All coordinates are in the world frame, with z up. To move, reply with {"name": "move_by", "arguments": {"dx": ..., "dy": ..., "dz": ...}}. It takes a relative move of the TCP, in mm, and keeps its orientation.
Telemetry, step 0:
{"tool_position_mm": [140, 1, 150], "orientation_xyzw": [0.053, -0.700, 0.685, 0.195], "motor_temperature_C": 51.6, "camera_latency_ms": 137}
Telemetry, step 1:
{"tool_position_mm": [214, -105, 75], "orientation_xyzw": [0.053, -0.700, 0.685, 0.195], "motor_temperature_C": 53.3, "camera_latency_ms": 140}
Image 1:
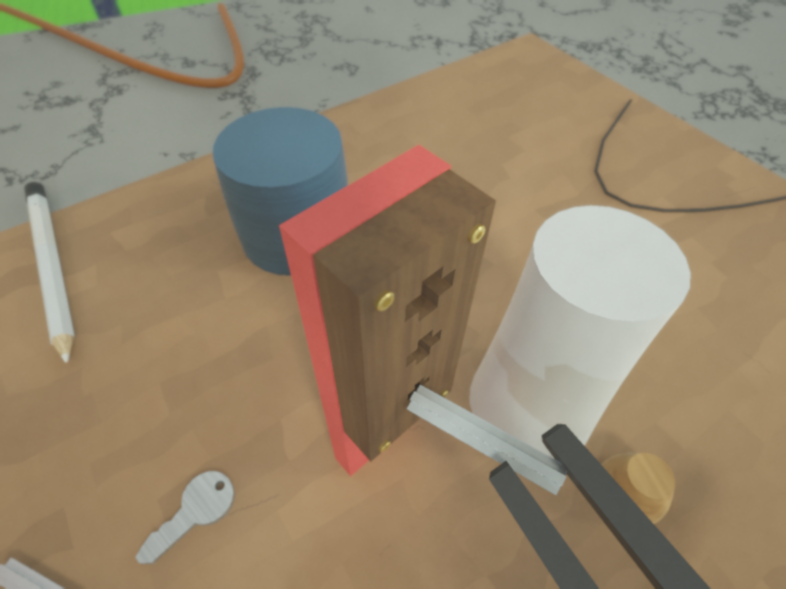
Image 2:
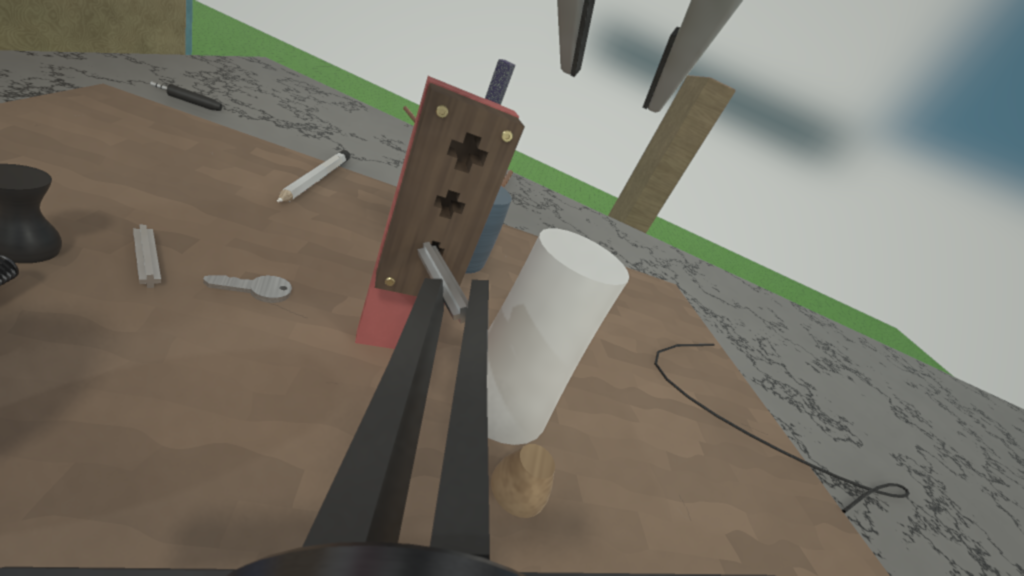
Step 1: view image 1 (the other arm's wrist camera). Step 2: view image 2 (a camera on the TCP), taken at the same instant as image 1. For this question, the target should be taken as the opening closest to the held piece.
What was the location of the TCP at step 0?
[140, 1, 150]
